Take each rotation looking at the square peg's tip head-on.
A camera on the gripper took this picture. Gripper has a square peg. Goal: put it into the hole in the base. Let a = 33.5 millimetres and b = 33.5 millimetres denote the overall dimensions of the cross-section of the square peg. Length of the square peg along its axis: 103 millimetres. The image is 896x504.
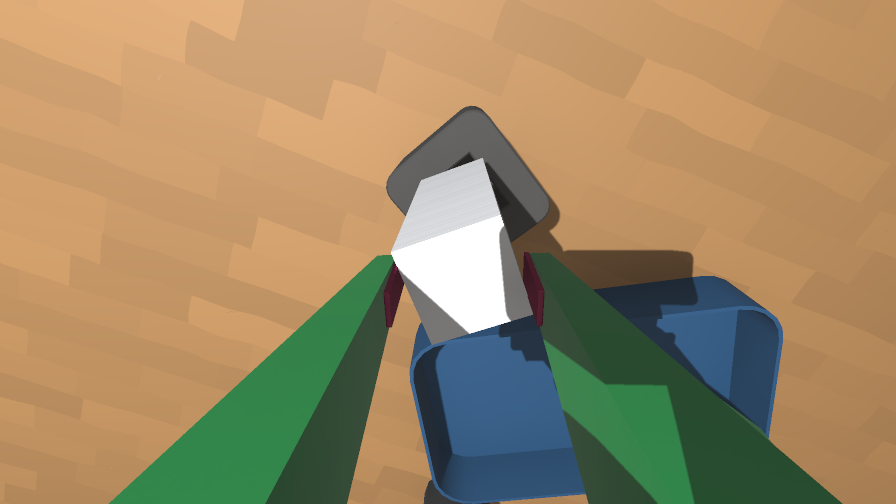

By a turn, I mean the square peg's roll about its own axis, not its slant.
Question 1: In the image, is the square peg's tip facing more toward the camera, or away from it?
Away
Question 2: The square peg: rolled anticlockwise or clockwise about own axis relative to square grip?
Clockwise
